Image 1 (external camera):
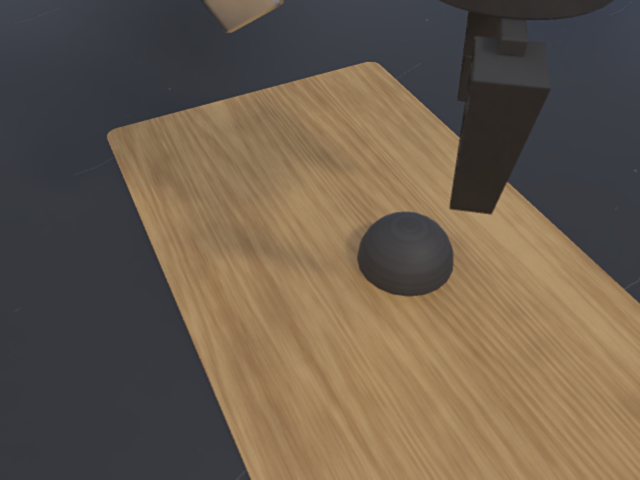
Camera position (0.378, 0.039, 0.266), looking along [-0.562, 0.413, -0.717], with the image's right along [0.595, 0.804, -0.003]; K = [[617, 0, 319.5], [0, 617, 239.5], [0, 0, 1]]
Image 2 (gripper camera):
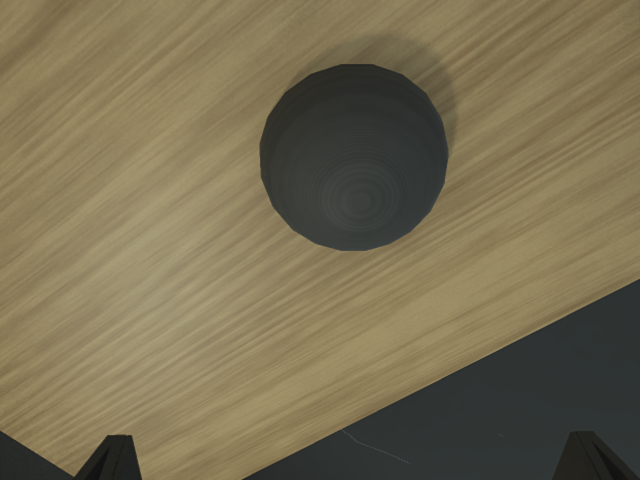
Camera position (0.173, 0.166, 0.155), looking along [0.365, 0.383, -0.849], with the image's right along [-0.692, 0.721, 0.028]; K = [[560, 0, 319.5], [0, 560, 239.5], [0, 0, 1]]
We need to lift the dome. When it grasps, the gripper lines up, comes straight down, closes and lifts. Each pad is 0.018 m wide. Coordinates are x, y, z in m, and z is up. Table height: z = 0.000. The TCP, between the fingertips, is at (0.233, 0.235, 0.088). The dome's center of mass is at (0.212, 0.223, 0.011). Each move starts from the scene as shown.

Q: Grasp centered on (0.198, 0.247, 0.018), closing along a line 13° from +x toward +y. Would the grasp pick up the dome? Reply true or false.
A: false

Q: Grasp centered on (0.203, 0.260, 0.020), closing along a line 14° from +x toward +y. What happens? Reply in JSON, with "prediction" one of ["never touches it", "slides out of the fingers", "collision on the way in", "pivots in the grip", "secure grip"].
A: {"prediction": "never touches it"}

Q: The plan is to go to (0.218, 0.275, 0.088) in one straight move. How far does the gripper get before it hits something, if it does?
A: All the way
